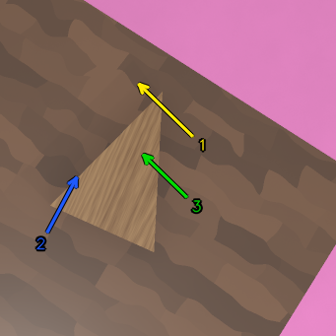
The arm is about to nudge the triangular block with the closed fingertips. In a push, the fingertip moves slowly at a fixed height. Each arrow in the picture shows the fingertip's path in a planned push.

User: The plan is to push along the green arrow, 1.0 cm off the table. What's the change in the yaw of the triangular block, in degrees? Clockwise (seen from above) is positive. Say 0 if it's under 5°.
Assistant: -25
